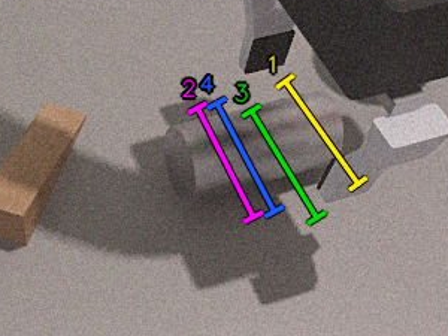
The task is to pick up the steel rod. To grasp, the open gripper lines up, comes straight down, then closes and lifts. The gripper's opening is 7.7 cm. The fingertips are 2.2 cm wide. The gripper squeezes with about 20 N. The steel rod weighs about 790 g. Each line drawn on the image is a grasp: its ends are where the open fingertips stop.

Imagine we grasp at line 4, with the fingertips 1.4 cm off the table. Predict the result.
It's held firmly, and lifts cleanly.
